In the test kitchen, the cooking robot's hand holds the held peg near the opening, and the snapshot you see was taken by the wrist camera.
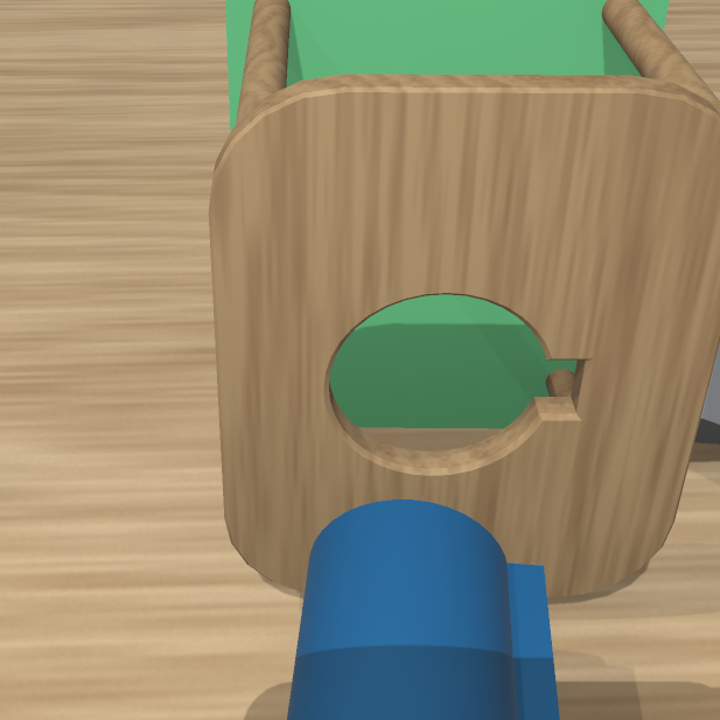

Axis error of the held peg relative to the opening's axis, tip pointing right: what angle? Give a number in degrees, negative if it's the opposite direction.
6
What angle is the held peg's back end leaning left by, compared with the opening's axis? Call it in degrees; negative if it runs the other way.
6
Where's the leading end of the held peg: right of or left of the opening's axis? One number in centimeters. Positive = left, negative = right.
0.63
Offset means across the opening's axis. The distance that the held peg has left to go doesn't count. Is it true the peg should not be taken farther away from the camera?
Yes
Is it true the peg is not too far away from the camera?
No
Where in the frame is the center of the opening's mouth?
(438, 389)
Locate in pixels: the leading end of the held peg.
(407, 573)
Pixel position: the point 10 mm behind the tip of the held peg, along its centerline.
(405, 640)
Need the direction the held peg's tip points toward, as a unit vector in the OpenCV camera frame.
[0.11, -0.53, 0.84]
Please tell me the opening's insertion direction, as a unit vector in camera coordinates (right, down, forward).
[0.01, -0.53, 0.85]
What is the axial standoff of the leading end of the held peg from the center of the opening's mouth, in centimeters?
0.84
